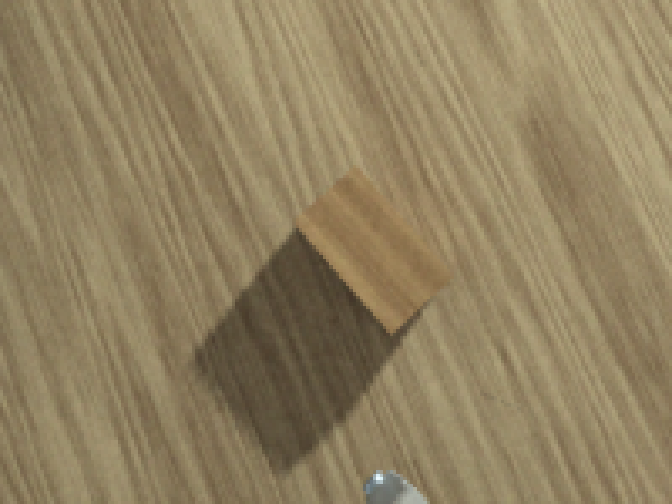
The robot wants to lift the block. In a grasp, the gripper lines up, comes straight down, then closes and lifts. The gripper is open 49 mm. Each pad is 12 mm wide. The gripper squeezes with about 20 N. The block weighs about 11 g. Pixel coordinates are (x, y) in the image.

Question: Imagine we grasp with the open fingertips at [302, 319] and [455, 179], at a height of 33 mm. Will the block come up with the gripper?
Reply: No
